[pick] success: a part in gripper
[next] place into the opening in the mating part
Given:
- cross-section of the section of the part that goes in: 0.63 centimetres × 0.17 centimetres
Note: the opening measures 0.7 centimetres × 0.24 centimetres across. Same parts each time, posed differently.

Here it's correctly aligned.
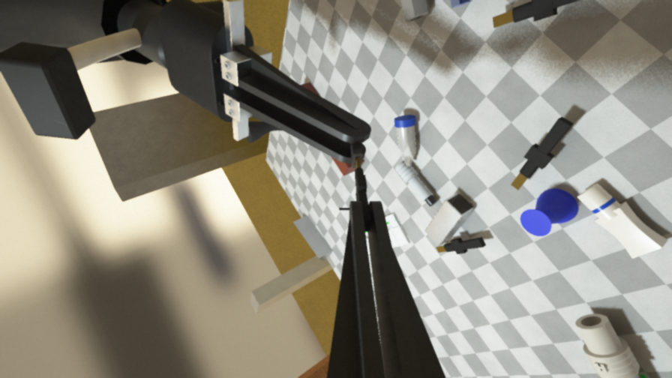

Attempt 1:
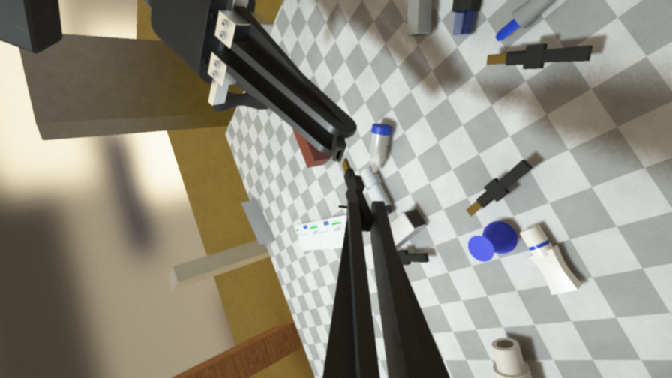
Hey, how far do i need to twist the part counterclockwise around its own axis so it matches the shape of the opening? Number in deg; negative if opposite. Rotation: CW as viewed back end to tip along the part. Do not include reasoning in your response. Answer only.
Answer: -0.3

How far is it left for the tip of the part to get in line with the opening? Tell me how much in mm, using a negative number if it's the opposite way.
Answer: 3.1

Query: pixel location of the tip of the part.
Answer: [344, 162]

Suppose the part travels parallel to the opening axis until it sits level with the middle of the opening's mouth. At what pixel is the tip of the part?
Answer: [344, 158]
